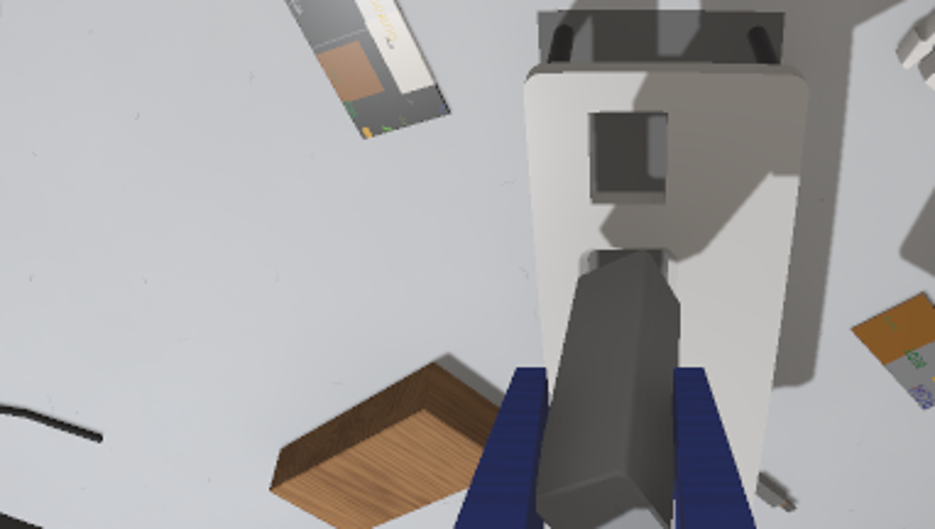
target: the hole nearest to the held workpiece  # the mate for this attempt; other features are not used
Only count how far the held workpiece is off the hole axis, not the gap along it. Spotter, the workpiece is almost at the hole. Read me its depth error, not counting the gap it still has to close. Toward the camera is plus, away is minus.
+7.2 mm

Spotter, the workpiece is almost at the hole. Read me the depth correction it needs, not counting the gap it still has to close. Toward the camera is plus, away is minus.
-7.2 mm

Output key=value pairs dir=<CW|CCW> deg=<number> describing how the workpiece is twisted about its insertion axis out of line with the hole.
dir=CCW deg=29

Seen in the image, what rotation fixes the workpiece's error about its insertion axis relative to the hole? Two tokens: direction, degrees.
clockwise 29

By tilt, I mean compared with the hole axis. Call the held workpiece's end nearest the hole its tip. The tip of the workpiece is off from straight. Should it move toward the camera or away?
toward

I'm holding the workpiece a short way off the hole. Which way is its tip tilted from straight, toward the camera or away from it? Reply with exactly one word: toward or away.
away

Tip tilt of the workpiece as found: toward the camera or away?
As found, the tip is tilted 4° away from the camera.

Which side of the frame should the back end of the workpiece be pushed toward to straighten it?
Right

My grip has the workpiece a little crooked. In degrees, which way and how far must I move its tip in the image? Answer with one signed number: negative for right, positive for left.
4°

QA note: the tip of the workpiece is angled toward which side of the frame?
Right

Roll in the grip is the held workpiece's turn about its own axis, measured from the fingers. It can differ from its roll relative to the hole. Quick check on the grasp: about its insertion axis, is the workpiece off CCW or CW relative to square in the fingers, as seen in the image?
CCW
